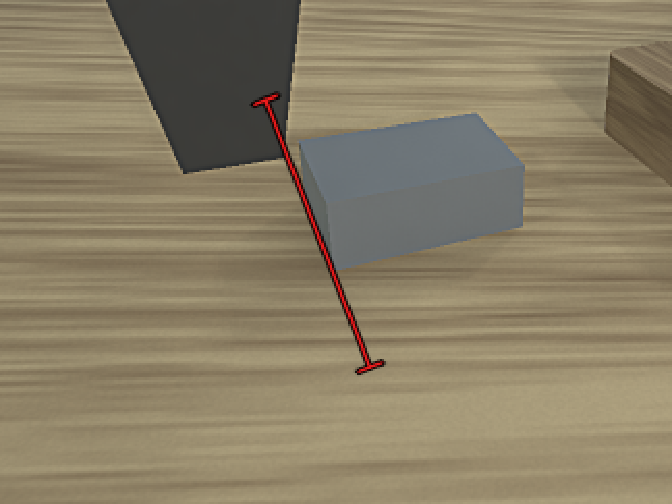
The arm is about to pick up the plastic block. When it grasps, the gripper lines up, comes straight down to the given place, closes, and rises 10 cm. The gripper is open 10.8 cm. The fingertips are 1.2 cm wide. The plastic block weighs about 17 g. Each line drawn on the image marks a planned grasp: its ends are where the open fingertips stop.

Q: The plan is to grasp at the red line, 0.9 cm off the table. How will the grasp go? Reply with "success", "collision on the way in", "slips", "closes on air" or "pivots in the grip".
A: success
